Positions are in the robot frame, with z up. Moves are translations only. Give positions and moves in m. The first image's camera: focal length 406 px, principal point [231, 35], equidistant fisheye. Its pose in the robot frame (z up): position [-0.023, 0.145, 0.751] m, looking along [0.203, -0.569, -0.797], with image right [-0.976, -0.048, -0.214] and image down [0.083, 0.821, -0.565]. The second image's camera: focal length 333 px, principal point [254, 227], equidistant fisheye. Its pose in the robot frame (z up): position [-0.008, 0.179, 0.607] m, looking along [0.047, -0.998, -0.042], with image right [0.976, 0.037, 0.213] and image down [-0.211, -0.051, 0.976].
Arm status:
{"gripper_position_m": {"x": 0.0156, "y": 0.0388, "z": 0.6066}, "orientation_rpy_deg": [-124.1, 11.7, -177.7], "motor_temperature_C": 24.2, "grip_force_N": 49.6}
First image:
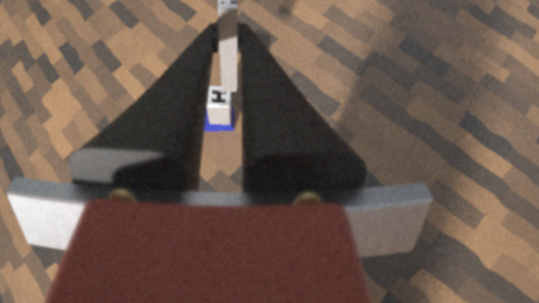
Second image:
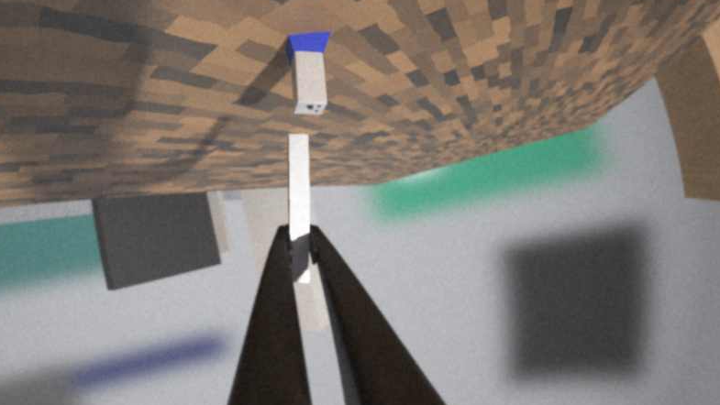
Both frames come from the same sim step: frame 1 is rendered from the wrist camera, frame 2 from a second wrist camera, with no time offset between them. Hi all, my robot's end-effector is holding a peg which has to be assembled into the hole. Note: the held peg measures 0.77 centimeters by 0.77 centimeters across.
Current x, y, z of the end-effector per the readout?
{"x": 0.0156, "y": 0.0388, "z": 0.6066}
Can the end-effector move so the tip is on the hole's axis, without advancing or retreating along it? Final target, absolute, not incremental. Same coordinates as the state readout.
{"x": 0.0214, "y": 0.0390, "z": 0.6078}
